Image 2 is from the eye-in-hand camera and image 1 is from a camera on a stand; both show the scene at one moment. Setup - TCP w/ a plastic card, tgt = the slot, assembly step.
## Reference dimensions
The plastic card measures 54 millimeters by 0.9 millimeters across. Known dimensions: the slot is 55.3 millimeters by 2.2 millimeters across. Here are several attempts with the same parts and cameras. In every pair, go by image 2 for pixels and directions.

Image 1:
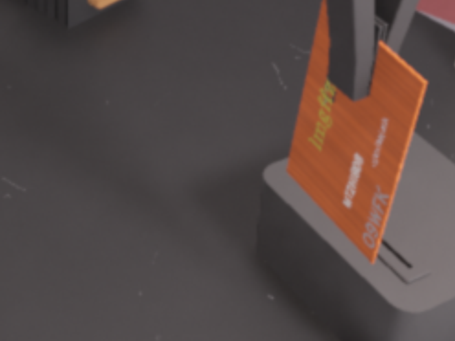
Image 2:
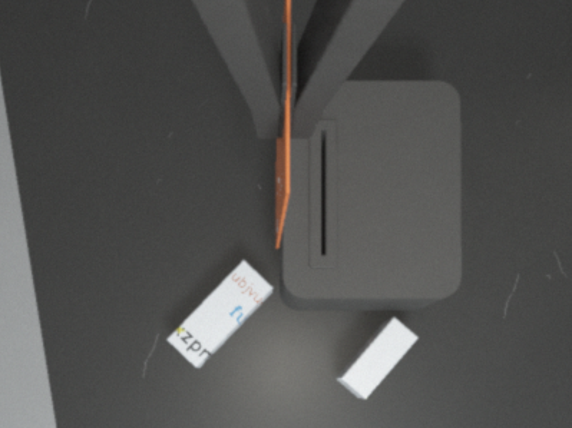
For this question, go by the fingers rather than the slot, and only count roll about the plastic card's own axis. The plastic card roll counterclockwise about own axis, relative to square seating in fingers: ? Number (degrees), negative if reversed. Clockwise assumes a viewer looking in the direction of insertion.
0.0
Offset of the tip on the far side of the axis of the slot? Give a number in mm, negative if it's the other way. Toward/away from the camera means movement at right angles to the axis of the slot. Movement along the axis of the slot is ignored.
-5
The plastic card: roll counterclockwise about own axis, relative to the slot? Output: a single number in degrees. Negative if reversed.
0.0
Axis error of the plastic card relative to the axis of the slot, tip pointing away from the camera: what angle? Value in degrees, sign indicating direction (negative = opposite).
+5.0

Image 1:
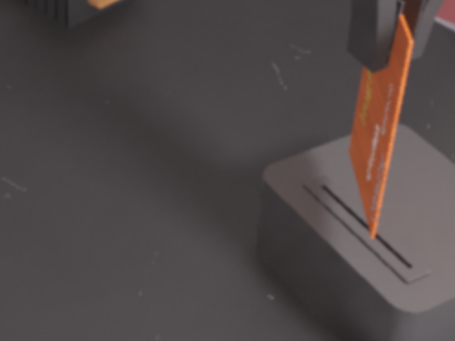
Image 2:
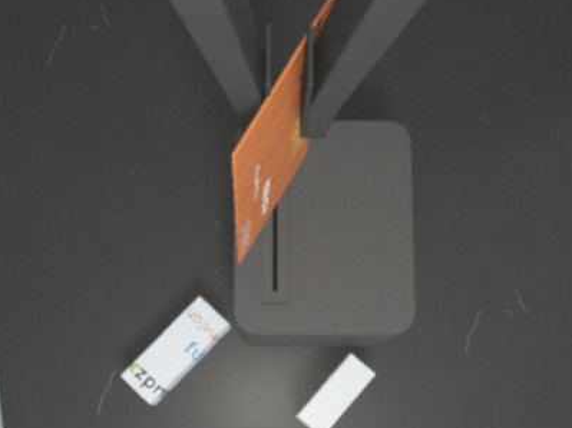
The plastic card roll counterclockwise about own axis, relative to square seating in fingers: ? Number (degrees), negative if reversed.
-30.0
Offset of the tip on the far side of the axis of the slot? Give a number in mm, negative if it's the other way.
+4
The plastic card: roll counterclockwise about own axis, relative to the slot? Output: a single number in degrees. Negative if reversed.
-30.0
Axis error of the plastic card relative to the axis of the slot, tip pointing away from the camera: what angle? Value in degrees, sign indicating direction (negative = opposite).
-0.9
